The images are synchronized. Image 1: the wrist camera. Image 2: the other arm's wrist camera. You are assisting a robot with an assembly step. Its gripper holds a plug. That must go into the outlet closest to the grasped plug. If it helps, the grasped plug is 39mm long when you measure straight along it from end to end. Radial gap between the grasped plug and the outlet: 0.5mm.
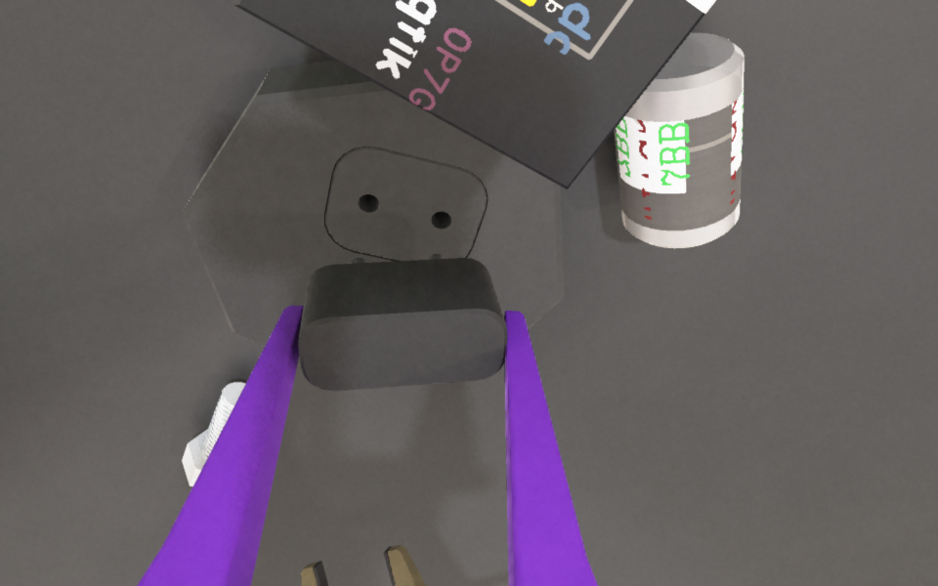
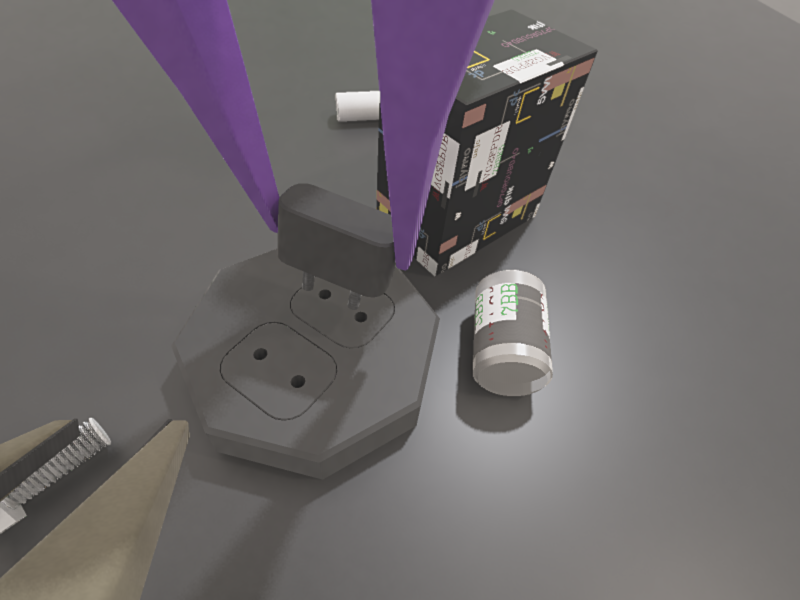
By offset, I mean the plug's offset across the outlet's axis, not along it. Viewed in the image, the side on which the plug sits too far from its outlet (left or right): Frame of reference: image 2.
Left
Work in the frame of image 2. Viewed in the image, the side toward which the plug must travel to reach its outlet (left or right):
Right
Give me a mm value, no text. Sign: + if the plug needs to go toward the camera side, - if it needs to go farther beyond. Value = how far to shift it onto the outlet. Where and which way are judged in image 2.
-5.4
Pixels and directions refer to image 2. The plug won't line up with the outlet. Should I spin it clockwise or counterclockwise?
Spin it 15° clockwise.
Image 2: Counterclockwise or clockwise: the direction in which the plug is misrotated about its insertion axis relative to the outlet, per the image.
counterclockwise
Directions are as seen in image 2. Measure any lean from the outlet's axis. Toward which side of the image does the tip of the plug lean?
Left
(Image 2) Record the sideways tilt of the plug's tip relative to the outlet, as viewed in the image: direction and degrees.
Left, 9°
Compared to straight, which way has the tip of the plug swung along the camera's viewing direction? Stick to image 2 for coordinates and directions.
Toward the camera
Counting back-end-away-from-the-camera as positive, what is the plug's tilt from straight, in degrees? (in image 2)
5 degrees
